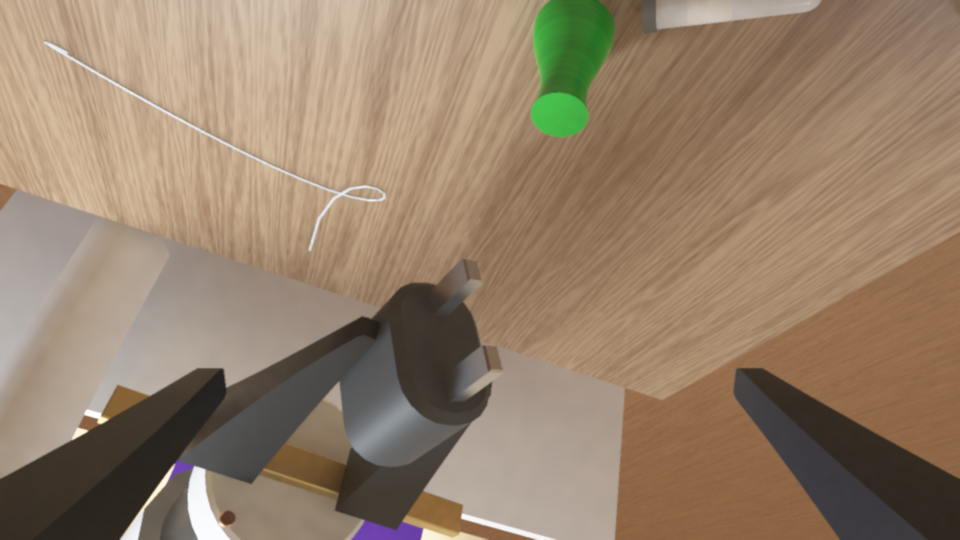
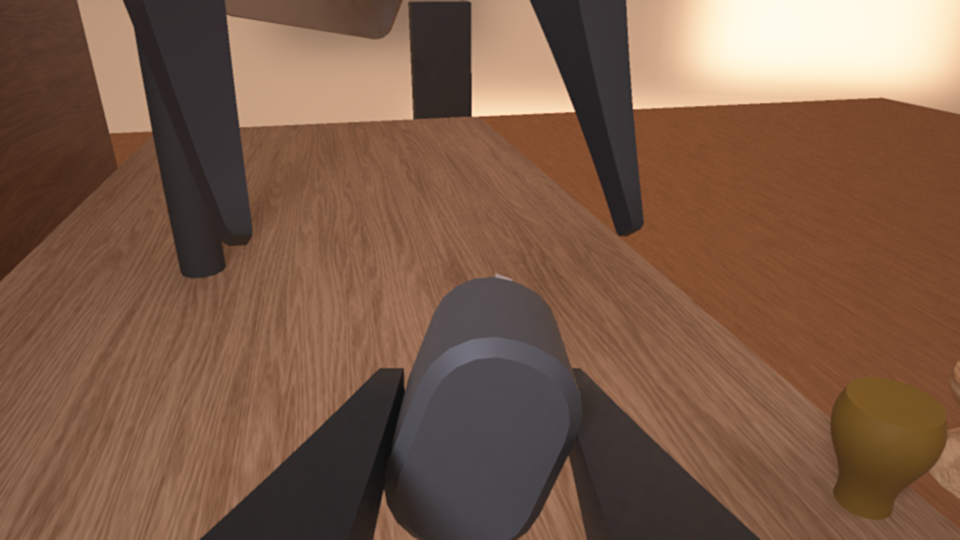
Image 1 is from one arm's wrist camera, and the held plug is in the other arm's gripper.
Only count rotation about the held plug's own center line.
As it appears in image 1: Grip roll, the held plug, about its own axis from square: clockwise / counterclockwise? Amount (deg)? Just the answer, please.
21° counterclockwise
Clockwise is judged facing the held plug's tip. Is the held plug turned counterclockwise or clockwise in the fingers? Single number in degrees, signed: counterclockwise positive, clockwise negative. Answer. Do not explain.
21
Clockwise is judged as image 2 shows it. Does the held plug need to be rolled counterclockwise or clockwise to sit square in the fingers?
counterclockwise
